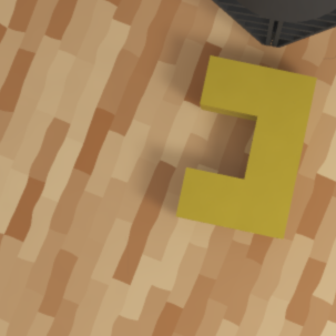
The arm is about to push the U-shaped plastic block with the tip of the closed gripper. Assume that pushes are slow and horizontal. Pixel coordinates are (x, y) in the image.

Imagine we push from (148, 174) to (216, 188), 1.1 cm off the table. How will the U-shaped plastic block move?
It slides, and turns counterclockwise by about 15° (seen from above).
